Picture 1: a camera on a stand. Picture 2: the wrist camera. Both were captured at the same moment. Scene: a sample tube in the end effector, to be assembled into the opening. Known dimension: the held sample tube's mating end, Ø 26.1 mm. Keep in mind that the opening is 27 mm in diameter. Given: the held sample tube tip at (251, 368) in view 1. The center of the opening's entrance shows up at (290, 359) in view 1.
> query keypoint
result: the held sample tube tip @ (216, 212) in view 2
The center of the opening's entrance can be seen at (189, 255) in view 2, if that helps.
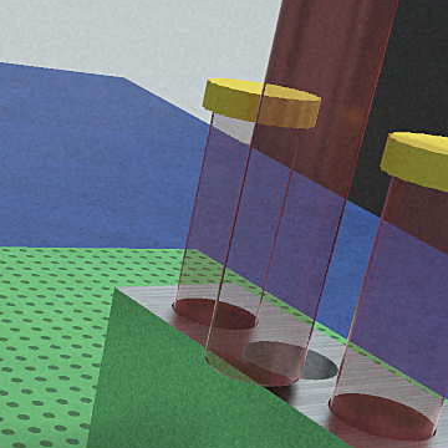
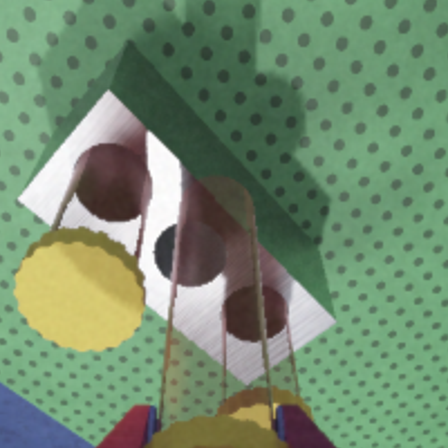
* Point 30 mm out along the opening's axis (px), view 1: (315, 258)
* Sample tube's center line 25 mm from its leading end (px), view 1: (272, 279)
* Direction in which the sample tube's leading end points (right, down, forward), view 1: [-0.15, 0.92, 0.38]
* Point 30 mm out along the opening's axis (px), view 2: (187, 302)
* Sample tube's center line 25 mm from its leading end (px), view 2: (216, 249)
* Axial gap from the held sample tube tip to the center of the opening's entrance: 1.2 mm
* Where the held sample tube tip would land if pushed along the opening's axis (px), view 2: (216, 210)
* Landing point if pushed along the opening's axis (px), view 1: (250, 372)
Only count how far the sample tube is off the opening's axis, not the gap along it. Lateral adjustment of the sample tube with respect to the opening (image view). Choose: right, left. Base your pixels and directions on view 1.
Right
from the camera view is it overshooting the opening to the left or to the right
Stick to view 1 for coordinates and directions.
to the left
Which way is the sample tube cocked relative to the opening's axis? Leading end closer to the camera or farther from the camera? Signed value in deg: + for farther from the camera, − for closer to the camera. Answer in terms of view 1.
0
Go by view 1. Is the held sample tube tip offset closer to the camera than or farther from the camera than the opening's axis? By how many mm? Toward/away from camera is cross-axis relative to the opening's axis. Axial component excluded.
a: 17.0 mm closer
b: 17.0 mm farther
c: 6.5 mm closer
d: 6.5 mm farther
a
